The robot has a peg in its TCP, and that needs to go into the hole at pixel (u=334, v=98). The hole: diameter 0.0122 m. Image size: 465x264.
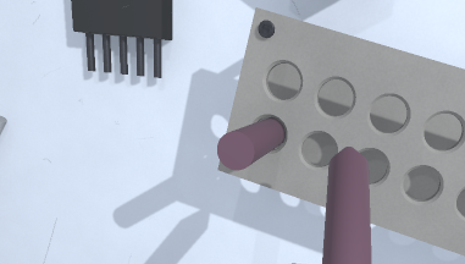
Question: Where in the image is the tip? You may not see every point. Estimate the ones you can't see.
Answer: [348, 151]

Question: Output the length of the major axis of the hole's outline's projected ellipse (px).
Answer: 38

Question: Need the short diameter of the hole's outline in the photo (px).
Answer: 36

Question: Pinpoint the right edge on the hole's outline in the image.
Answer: [353, 98]

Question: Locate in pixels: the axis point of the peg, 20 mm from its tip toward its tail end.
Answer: [347, 203]

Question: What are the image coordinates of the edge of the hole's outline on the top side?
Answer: [335, 79]

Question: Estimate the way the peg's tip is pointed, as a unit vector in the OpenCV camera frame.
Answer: [0.11, -0.73, 0.68]

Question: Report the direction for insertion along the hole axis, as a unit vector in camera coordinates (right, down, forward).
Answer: [0.21, -0.28, 0.94]

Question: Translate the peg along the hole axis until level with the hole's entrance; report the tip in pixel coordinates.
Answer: [354, 138]

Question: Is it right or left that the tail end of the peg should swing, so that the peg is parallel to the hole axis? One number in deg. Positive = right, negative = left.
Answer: -4

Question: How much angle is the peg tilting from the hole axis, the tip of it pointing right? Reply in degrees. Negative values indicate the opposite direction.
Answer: -4

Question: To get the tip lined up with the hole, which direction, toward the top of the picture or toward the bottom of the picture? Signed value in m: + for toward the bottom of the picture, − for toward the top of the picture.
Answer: -0.0132

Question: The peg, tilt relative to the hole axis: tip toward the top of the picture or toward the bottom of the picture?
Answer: up

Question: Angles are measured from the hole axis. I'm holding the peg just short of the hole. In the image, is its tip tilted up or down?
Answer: Up
